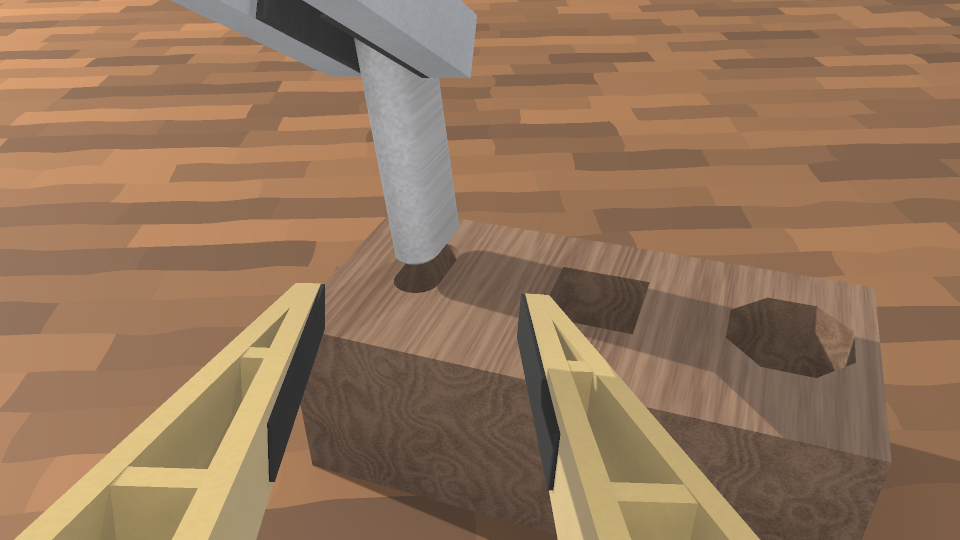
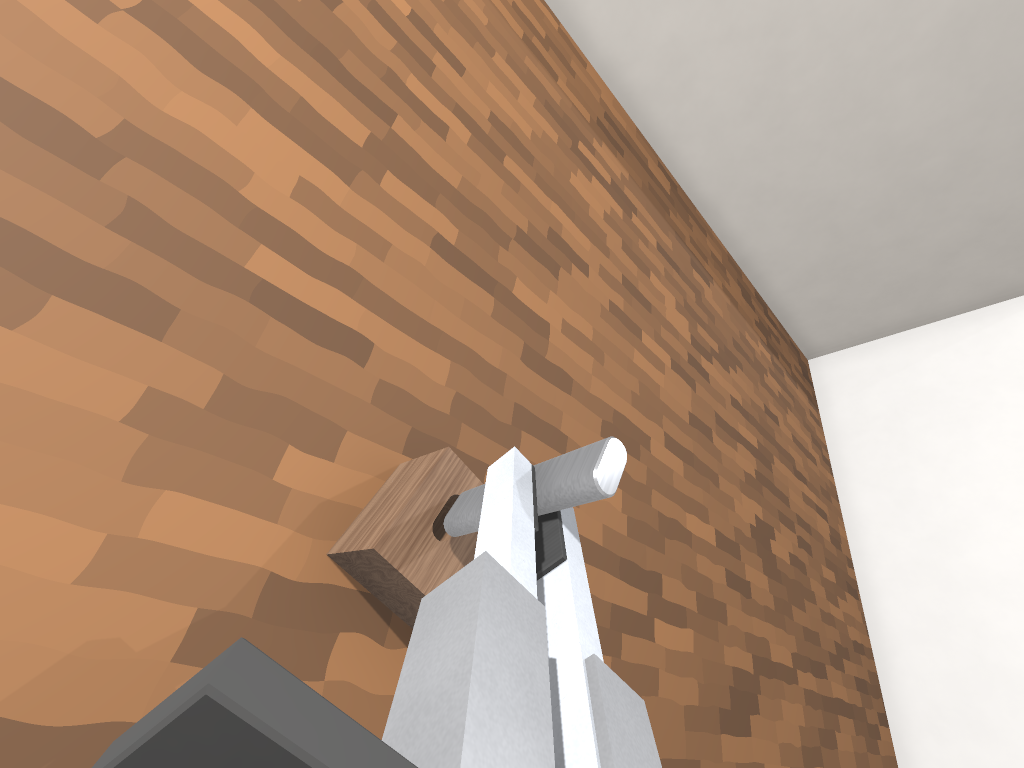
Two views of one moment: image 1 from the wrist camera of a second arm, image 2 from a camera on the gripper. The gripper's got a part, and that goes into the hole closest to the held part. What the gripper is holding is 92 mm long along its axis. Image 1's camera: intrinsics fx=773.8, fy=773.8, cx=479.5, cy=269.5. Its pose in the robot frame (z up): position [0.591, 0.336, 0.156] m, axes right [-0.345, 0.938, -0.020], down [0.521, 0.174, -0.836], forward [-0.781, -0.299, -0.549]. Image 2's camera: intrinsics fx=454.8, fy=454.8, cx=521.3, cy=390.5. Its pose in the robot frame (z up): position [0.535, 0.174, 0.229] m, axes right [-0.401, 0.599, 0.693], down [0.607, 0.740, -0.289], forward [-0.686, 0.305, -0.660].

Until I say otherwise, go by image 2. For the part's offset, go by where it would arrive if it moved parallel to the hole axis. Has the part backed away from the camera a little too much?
Yes
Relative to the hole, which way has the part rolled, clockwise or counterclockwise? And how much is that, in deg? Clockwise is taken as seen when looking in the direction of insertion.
Clockwise, 1°
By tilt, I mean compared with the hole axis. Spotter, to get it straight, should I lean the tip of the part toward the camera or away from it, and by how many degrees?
Toward the camera, 4°
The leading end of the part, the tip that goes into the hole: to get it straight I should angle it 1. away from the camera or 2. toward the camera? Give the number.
2
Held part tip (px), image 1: x=428, y=242
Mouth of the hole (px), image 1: x=427, y=266
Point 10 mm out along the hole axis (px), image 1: x=424, y=233
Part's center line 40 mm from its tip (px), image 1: x=403, y=91
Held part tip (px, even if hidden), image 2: x=460, y=513
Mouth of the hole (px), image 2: x=450, y=517
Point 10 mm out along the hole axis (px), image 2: x=463, y=515
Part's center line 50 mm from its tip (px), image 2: x=530, y=491
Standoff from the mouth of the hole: 0.0066 m
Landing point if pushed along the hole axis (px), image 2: x=452, y=515
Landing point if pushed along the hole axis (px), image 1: x=430, y=263
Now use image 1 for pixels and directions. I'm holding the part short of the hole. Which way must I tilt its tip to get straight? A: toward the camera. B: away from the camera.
B
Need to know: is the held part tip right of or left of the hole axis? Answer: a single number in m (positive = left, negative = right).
-0.0008
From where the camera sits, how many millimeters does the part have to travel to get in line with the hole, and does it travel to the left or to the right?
0.8 mm, to the left
